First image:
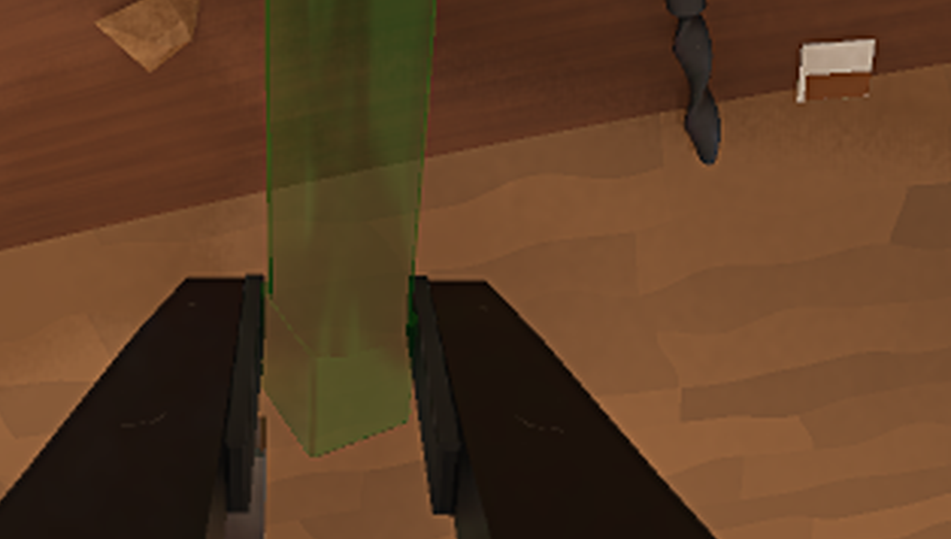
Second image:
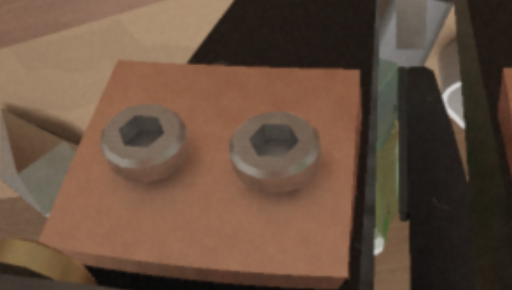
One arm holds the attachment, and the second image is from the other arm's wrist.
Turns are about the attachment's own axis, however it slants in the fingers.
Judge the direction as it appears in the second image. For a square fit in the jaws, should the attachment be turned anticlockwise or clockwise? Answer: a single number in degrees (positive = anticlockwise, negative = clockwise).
+28
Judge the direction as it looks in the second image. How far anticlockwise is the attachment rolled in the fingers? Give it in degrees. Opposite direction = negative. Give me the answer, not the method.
-28
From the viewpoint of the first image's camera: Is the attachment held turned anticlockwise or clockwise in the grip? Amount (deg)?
Anticlockwise, 28°
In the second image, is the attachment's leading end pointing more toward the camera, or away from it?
Toward
